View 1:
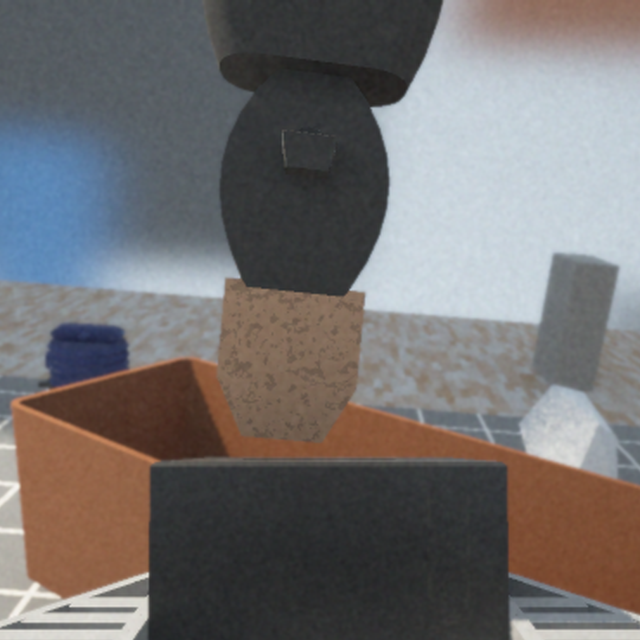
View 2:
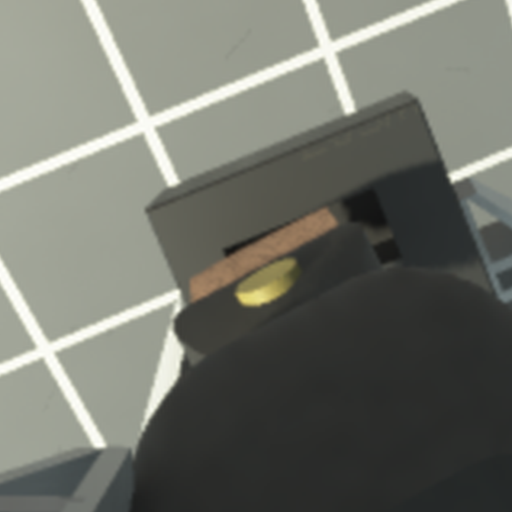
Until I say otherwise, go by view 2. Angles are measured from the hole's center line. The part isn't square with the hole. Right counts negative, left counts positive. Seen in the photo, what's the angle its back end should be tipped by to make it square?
7°
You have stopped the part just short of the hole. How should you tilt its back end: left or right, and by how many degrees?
Left, 7°
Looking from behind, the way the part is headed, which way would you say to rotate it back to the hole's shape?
Clockwise.
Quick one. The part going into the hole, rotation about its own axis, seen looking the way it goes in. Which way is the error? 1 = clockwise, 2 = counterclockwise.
2
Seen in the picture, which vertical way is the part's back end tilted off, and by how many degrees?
Down, 3°
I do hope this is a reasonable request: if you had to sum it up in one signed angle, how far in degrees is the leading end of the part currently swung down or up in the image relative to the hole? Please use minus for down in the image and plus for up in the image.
+3°
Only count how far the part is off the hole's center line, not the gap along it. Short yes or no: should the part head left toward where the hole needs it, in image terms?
No
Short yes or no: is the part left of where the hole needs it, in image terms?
Yes
